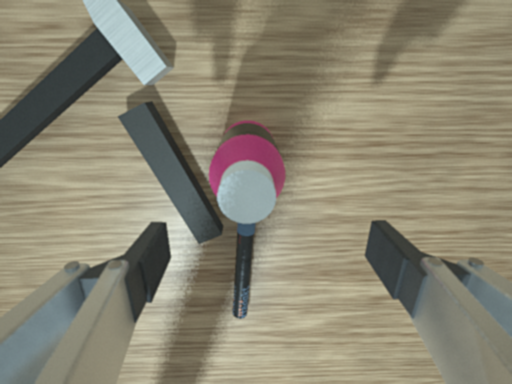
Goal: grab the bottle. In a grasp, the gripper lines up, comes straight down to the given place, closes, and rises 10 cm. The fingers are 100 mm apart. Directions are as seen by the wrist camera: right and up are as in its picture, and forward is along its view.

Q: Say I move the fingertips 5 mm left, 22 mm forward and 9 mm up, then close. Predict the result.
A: It slips out as the fingers close.
